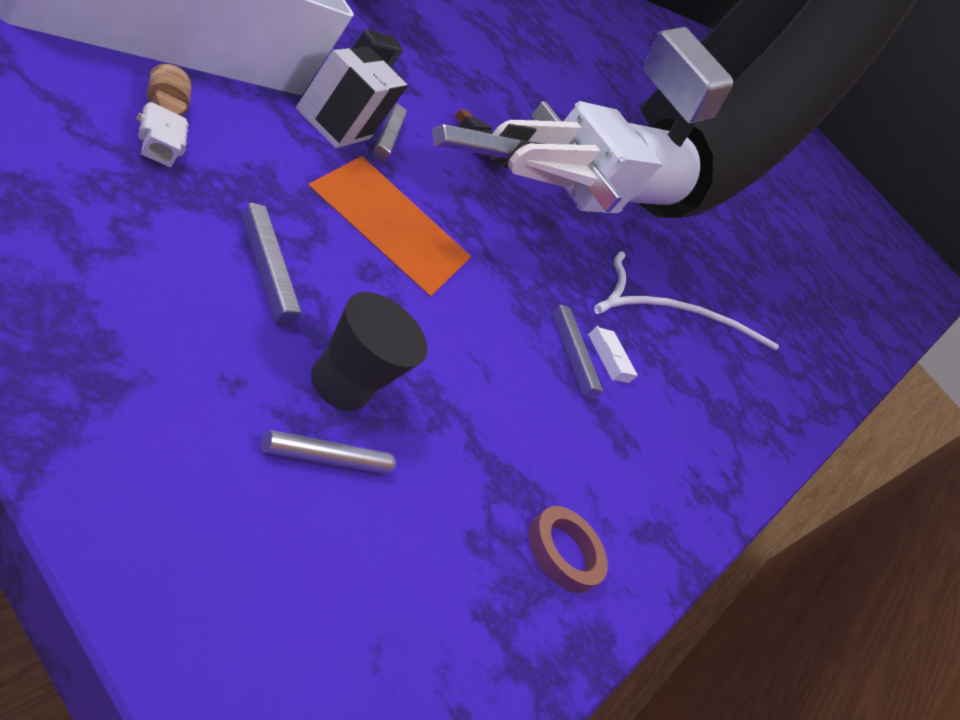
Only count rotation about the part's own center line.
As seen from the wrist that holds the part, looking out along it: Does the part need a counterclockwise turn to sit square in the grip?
no

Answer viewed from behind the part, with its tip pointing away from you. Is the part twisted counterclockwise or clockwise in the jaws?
counterclockwise

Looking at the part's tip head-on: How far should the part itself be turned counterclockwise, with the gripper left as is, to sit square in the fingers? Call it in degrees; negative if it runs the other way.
31
